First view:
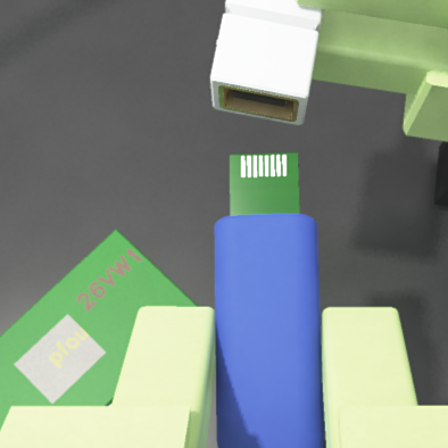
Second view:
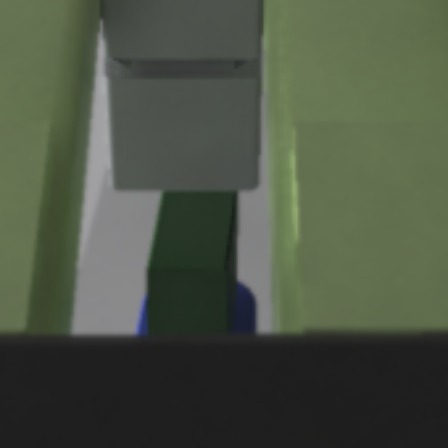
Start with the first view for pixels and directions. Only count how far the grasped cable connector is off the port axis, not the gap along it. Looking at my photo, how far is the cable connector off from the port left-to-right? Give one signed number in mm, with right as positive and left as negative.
+2.7 mm
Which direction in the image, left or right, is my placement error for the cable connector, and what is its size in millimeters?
Right, 2.7 mm
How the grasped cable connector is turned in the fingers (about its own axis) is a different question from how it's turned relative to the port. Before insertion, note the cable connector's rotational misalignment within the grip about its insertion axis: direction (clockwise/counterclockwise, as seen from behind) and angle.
Counterclockwise, 2°
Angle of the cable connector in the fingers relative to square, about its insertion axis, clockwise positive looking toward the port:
-2°
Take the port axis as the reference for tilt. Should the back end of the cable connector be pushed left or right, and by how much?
Left, 11°
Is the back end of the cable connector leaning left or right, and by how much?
Right, 11°
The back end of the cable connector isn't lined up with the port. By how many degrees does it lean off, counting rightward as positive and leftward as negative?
+11°
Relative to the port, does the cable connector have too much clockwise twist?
No.
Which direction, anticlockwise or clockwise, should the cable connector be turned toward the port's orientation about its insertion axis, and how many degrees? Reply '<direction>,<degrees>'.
clockwise,5
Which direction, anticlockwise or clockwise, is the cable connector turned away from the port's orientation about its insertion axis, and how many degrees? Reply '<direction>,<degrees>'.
anticlockwise,5
